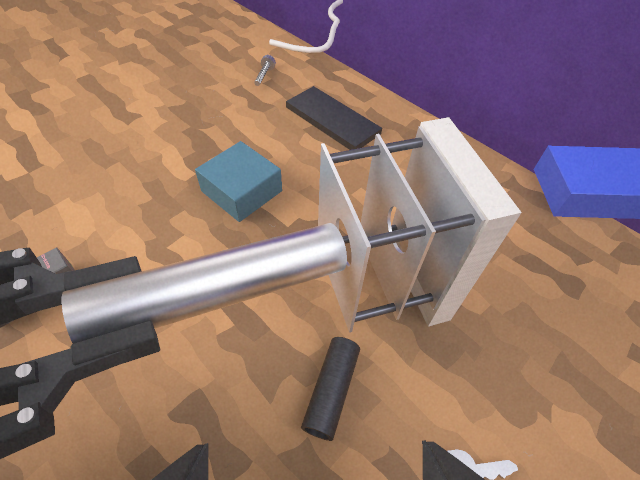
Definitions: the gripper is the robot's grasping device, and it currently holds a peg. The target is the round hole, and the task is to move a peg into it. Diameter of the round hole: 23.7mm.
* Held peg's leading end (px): [334, 247]
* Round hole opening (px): [343, 242]
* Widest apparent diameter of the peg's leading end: 49 px
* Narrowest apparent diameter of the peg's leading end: 19 px
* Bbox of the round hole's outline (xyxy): [335, 218, 351, 266]
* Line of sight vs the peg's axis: 67 degrees
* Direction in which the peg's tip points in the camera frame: [0.90, -0.24, 0.36]
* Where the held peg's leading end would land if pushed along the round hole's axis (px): [344, 244]
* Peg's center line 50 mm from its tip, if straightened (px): [229, 271]
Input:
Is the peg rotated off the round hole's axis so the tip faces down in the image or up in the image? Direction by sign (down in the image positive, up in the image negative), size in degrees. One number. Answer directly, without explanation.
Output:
-3
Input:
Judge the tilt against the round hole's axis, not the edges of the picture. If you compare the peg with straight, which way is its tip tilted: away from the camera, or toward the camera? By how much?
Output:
Away from the camera, 10 degrees
